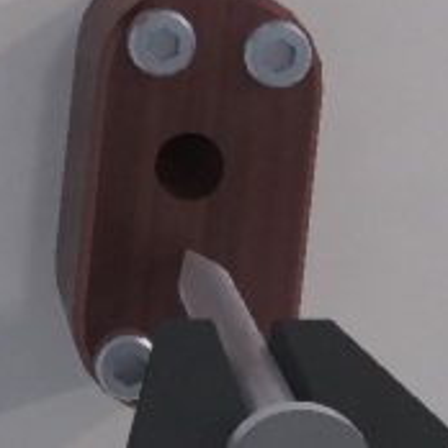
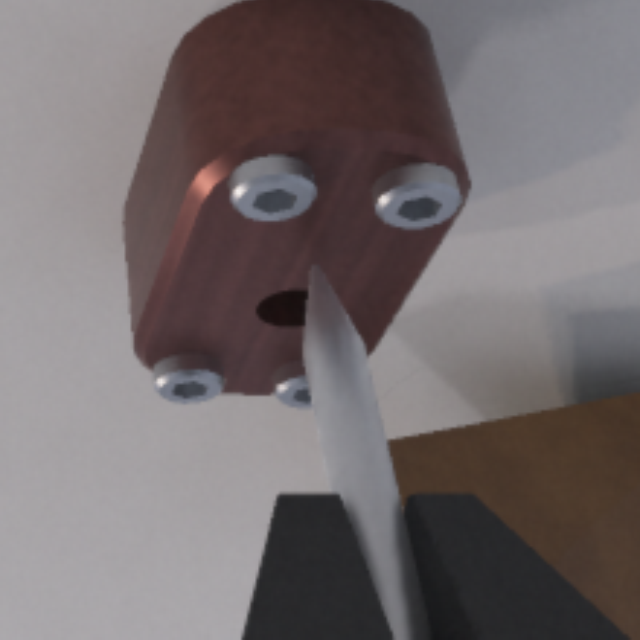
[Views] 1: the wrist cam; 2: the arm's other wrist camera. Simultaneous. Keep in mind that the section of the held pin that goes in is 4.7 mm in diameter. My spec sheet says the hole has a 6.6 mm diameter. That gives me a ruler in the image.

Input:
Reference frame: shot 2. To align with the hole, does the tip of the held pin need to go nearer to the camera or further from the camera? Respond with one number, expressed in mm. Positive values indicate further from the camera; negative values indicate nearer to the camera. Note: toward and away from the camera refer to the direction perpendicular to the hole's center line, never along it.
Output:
8

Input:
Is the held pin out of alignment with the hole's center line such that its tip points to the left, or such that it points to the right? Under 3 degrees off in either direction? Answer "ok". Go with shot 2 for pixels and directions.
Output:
ok

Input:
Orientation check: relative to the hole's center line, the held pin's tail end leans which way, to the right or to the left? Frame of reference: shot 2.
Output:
right

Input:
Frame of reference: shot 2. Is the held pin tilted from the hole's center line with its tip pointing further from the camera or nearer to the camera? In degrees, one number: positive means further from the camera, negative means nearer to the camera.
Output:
1

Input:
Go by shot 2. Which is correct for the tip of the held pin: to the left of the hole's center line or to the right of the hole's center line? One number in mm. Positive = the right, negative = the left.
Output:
2

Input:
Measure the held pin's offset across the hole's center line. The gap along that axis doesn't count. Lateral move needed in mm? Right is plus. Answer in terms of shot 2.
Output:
-2 mm

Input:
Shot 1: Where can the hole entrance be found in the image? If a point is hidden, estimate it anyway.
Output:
(189, 166)

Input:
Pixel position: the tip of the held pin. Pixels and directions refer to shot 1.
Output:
(188, 253)

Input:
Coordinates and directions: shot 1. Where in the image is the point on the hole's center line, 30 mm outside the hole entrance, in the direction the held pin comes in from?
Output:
(286, 306)

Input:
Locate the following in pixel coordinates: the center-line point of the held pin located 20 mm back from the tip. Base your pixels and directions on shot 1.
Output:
(241, 361)

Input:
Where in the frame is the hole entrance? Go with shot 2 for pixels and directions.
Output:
(295, 308)

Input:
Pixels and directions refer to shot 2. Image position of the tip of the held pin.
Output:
(315, 267)

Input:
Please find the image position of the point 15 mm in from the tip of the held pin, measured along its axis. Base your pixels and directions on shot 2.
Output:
(355, 452)

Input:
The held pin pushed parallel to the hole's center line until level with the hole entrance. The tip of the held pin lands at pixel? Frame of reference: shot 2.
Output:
(314, 259)

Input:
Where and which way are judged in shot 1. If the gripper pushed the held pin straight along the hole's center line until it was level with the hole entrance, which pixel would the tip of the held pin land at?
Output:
(187, 250)

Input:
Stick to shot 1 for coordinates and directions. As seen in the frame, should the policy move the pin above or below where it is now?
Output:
Above

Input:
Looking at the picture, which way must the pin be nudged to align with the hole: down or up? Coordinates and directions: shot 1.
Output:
Up
